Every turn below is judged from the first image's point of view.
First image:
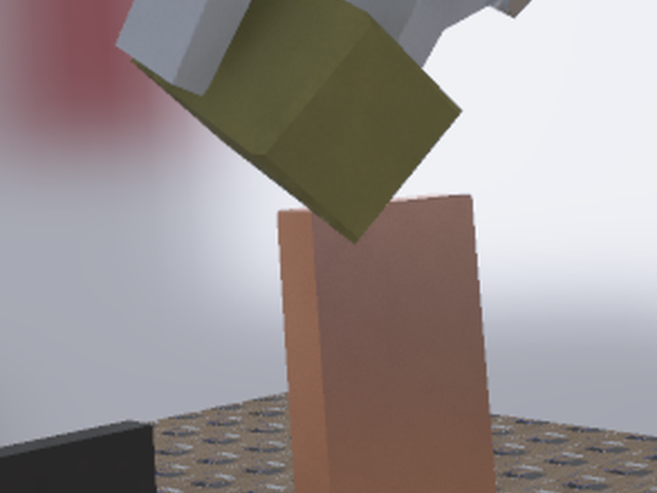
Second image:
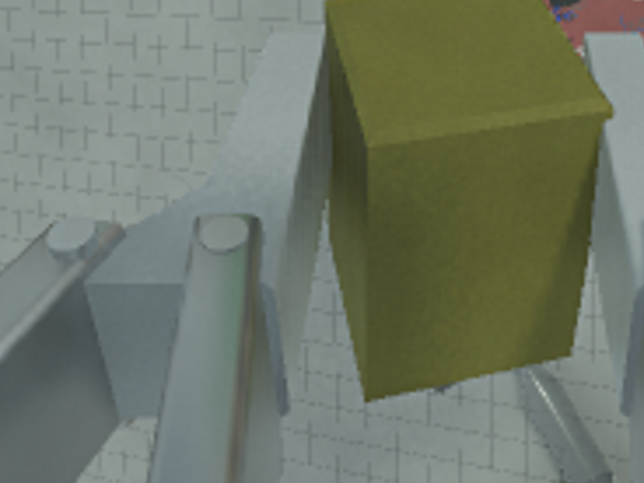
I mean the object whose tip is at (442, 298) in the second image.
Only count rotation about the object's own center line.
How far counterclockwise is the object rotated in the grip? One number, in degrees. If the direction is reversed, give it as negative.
-16
